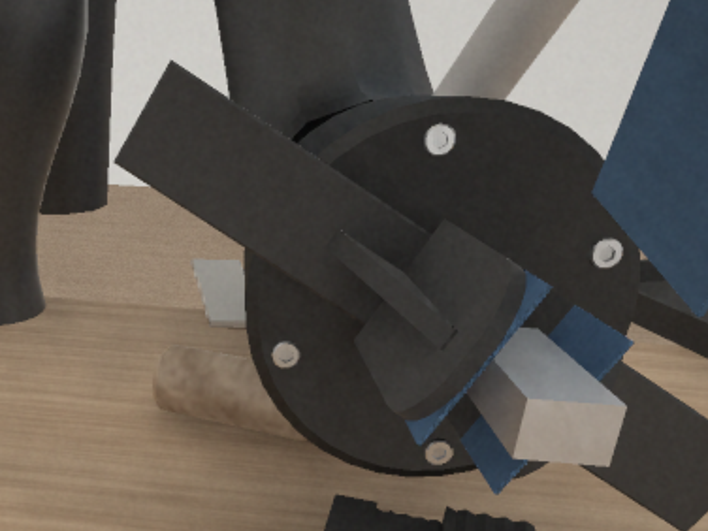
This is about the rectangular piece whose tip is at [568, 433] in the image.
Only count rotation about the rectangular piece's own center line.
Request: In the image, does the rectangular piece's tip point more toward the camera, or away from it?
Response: Toward

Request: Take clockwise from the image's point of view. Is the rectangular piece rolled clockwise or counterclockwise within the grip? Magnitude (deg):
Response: Counterclockwise, 28.4 degrees
